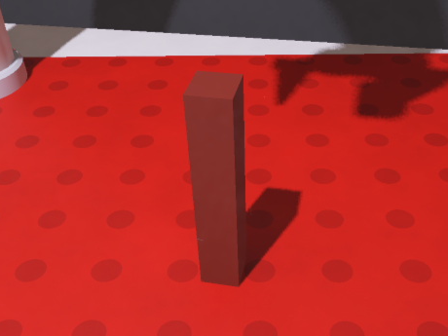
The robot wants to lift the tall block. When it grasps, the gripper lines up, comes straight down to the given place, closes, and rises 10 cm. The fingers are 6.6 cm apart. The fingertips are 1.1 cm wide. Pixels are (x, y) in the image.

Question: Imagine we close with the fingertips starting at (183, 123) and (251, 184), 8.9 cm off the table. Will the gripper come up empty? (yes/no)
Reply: no
